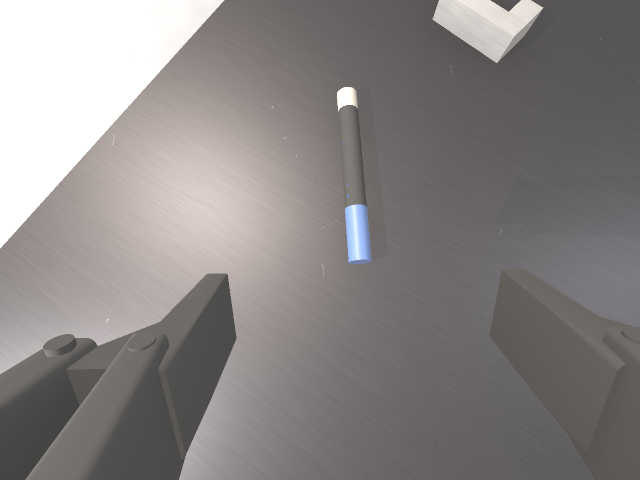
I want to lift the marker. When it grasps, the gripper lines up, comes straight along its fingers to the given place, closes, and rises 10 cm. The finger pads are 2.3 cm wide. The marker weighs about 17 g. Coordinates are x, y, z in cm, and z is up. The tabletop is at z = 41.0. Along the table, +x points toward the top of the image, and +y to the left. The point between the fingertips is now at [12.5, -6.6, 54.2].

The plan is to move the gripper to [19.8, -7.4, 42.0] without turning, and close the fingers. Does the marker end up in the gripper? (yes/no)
yes

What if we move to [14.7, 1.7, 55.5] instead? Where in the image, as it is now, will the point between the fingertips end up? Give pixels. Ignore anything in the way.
[66, 221]

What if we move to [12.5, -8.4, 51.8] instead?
[407, 309]

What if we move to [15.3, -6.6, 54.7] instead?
[360, 210]

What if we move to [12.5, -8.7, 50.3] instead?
[405, 310]

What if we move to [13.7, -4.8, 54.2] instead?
[302, 265]

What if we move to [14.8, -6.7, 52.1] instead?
[358, 244]

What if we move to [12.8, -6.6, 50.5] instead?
[352, 301]
